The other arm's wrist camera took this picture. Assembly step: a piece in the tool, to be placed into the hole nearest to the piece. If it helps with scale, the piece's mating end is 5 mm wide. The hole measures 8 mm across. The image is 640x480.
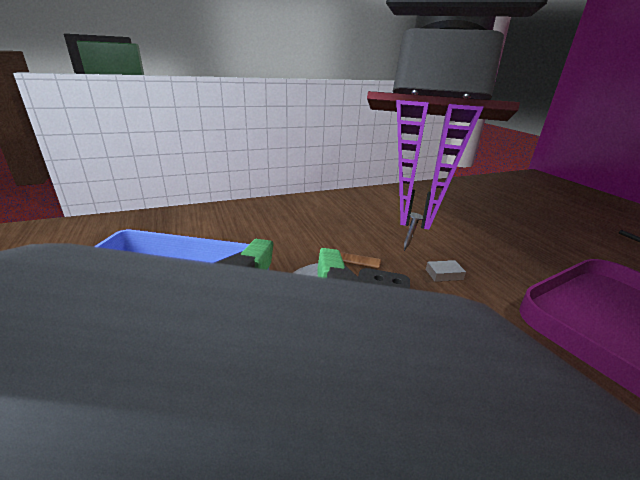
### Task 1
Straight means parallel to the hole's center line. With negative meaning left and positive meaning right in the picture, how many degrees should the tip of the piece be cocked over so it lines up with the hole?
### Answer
7.8°
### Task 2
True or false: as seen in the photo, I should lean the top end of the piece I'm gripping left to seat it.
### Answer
True
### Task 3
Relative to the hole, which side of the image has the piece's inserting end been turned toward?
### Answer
Left
